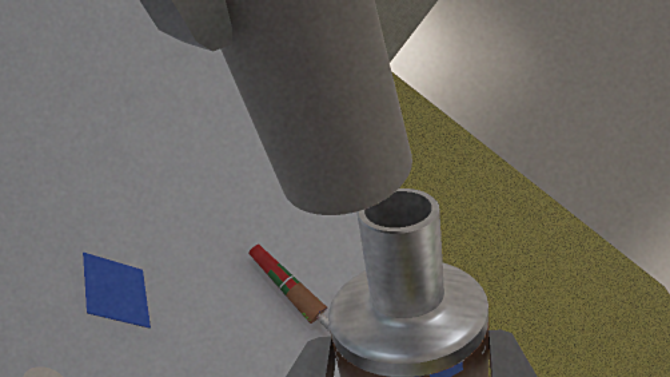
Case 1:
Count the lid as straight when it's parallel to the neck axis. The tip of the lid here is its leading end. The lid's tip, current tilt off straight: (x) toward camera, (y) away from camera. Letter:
y

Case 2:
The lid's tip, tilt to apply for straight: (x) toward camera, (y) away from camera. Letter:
x

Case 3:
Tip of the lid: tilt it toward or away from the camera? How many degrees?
Toward, 7.4°

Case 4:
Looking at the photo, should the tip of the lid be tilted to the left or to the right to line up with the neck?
To the left.

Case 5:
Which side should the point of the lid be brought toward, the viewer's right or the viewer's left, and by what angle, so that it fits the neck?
The viewer's left, 7.8°

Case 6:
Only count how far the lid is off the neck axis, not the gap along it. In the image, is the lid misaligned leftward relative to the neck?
Yes

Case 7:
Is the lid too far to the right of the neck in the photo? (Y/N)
N

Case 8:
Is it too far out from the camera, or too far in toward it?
Too far in toward the camera, 12 mm.

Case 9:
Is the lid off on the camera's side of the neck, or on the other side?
the camera's side
